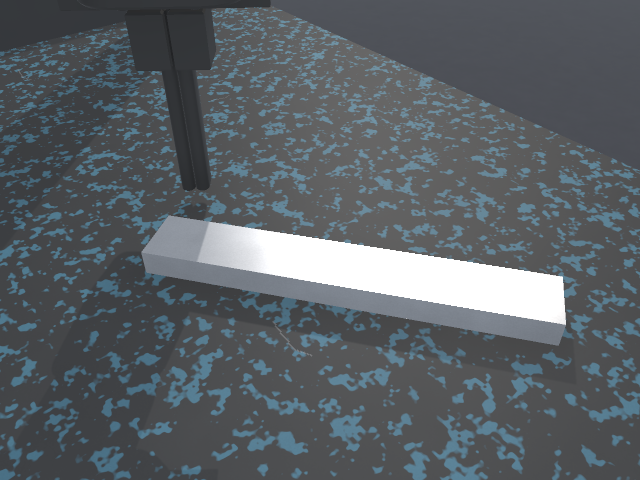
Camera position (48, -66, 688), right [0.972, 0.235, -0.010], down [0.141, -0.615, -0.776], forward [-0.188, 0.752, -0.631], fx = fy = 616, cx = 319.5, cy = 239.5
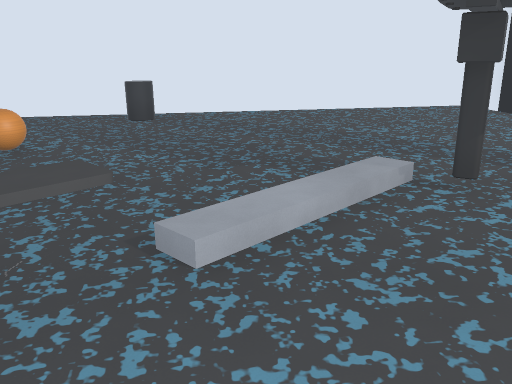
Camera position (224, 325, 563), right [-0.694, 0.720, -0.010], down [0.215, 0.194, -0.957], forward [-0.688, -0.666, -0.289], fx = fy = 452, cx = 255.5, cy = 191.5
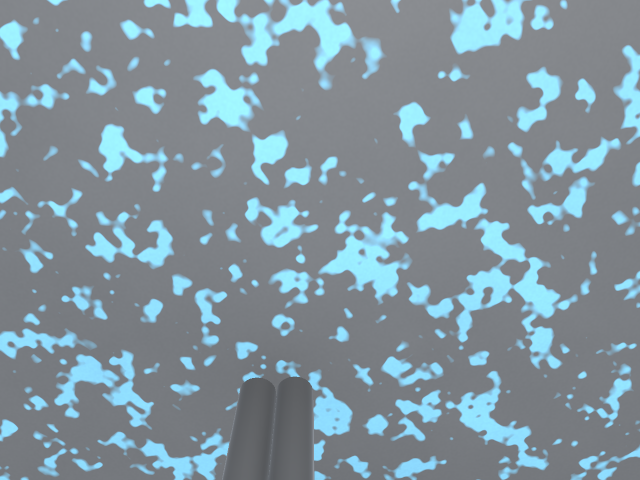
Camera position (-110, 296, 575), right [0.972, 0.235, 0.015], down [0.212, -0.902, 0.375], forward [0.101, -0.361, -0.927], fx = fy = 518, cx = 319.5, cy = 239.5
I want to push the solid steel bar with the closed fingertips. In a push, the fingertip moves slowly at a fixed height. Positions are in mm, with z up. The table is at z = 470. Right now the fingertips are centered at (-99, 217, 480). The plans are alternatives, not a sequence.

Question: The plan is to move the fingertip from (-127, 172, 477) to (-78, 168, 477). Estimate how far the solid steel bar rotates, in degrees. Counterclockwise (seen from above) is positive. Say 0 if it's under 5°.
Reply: 0

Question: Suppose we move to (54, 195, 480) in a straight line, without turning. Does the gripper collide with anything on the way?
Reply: No.

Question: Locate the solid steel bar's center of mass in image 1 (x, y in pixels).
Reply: (345, 274)

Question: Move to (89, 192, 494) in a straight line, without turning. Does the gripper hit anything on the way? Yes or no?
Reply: No

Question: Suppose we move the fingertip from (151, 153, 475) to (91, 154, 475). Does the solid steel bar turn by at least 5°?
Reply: No.

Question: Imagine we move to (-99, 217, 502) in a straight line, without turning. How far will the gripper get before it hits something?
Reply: All the way

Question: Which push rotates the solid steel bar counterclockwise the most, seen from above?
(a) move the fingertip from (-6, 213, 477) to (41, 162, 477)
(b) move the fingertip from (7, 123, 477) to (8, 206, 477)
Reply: (b)
